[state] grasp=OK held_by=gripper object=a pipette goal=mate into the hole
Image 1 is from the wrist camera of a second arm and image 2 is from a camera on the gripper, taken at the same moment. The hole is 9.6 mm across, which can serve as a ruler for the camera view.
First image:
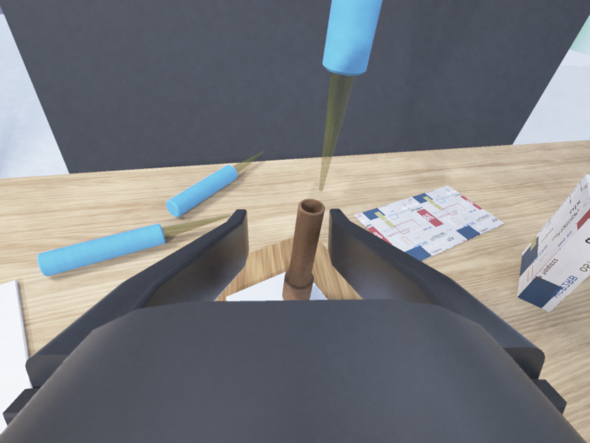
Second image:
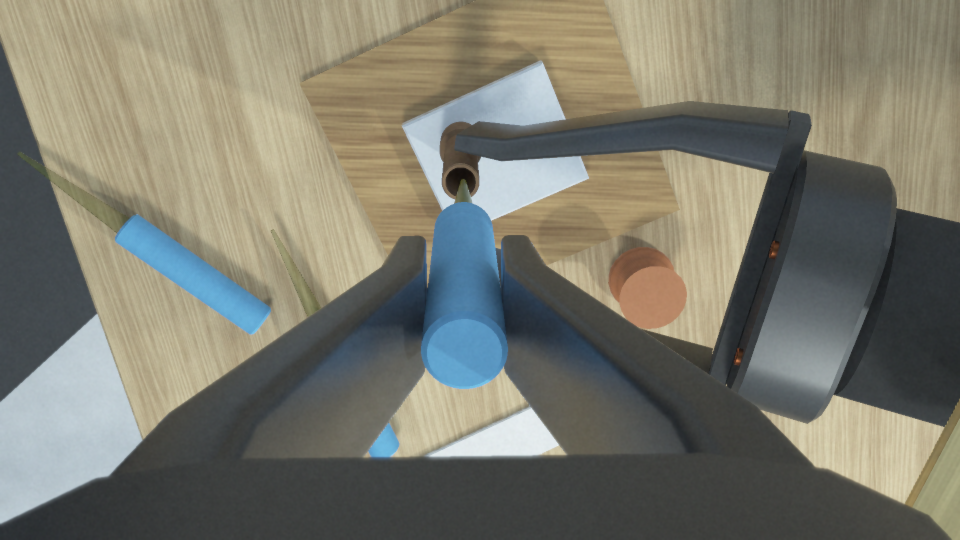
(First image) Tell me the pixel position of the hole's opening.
(311, 206)

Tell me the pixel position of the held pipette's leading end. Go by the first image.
(320, 190)

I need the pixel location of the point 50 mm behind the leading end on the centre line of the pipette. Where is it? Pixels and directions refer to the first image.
(345, 61)

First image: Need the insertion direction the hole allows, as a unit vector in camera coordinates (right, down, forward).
[-0.10, 0.76, 0.65]

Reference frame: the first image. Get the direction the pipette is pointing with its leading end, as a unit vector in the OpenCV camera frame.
[-0.10, 0.76, 0.65]

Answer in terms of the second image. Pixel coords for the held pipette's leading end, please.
(463, 181)

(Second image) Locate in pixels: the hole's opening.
(460, 182)

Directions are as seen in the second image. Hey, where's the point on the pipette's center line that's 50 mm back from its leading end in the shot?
(463, 232)

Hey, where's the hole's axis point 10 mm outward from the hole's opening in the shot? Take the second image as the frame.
(460, 190)

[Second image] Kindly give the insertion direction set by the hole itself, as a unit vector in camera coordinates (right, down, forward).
[-0.02, -0.35, 0.94]

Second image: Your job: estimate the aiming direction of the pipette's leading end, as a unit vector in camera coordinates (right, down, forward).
[-0.02, -0.35, 0.94]

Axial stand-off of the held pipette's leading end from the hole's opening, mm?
9.1 mm

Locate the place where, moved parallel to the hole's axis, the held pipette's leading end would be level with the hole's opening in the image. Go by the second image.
(463, 174)

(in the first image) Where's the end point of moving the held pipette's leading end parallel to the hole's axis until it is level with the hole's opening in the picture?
(317, 207)

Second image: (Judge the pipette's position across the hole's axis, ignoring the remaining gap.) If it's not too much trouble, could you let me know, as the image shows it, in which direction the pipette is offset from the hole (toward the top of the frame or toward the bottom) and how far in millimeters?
Toward the top of the frame, 2.4 mm

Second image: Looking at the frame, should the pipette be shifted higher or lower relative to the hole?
Lower
